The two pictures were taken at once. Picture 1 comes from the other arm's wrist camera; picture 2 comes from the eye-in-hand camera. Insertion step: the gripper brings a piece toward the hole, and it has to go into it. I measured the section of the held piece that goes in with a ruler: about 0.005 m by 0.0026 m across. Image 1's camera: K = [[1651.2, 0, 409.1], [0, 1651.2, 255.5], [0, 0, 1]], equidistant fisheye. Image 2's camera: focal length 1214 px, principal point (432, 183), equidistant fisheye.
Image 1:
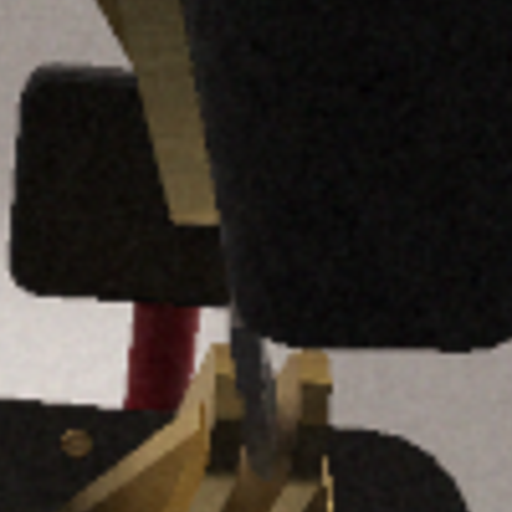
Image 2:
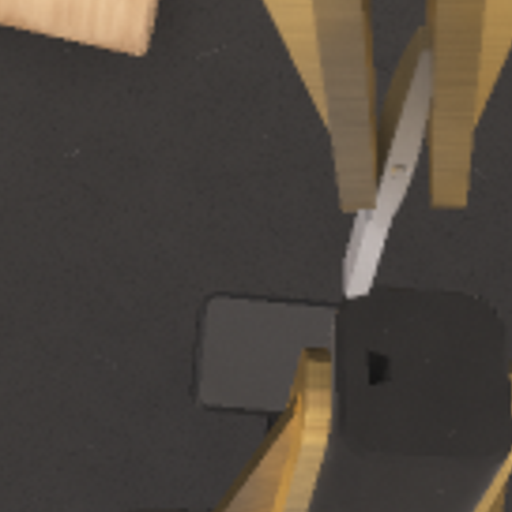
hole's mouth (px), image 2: (379, 368)
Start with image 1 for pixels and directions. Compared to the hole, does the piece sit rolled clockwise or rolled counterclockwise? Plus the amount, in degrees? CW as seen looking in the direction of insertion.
counterclockwise, 1 degree
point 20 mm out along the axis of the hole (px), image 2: (409, 283)
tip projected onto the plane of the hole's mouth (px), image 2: (330, 370)
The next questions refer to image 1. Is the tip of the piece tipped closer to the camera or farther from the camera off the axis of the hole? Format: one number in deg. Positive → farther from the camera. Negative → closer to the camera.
0
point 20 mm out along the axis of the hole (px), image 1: (314, 311)
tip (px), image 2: (356, 281)
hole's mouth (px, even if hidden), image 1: (306, 194)
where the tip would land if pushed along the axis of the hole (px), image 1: (225, 184)
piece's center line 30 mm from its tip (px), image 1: (263, 434)
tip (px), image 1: (243, 306)
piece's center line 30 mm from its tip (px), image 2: (407, 106)
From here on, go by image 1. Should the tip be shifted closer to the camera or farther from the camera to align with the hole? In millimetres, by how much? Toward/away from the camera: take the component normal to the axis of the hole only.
closer, 2 mm
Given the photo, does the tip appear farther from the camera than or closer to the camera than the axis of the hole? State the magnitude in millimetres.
farther, 2 mm
